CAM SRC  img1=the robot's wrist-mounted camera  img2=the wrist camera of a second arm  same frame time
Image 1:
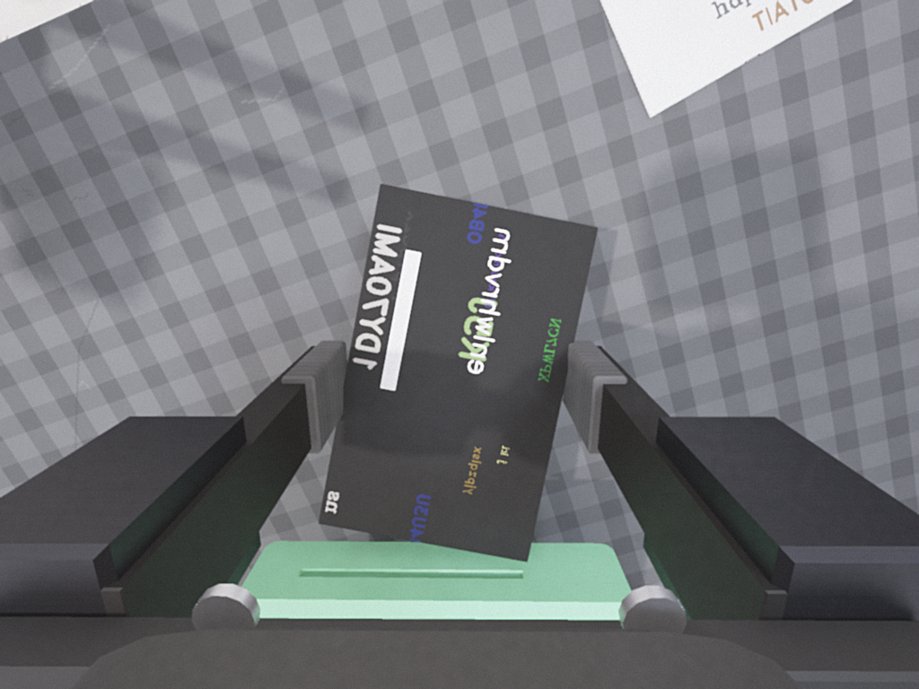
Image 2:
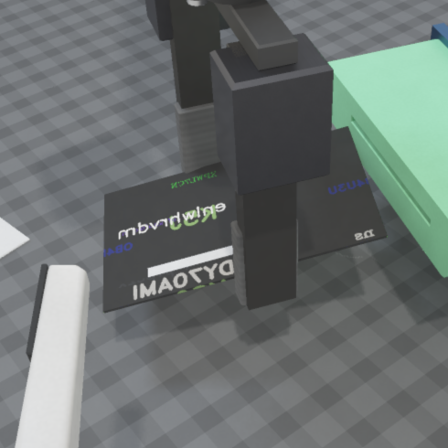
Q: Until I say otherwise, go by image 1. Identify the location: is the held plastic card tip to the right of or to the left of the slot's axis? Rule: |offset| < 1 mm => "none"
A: right
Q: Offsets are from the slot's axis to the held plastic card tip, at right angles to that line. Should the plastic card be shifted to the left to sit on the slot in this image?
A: Yes
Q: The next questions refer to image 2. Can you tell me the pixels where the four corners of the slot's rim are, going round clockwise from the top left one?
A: [352, 116], [429, 219], [428, 224], [351, 121]
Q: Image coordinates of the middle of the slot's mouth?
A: [387, 166]
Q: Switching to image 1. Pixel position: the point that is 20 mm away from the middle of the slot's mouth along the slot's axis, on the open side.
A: [408, 503]
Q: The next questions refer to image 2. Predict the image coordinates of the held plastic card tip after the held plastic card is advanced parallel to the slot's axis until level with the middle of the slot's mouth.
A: [382, 173]
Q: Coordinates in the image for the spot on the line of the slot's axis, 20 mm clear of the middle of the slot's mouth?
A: [326, 181]
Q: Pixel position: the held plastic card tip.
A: [366, 177]
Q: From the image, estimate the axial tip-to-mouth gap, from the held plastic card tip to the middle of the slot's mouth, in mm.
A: 5.4
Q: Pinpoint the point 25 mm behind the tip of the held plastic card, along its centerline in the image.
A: [288, 198]
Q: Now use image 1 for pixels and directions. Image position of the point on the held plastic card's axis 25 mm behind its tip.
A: [442, 447]
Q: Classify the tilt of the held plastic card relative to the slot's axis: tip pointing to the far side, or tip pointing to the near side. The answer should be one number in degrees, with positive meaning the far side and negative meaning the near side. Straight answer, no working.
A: -11
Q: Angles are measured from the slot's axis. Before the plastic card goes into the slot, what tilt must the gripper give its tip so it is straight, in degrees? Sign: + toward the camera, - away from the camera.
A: -11°
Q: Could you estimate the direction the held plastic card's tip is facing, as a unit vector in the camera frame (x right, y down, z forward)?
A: [-0.19, 0.98, 0.06]
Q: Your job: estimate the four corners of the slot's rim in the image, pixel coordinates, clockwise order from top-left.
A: [303, 569], [520, 571], [521, 577], [300, 575]
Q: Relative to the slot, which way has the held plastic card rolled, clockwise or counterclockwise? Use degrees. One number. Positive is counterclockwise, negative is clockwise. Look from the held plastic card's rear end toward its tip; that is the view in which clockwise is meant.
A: 0
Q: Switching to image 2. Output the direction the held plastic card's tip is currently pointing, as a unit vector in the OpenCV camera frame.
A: [0.96, -0.26, -0.09]
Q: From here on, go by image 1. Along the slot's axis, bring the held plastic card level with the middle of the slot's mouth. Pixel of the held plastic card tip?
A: [423, 560]
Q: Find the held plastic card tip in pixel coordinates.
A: [423, 542]
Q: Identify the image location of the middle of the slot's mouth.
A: [411, 573]
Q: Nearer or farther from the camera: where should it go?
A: nearer
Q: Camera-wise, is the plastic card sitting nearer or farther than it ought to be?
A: farther
